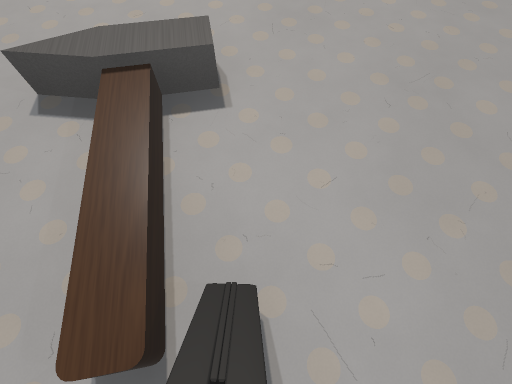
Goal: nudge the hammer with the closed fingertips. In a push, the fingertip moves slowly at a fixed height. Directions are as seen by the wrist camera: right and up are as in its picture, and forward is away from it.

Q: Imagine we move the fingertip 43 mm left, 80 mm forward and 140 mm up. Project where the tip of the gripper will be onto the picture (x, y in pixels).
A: [180, 46]

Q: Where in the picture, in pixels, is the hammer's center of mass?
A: [138, 68]

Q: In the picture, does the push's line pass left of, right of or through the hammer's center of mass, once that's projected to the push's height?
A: Right of it

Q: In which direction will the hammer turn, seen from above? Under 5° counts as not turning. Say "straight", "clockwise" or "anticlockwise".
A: anticlockwise
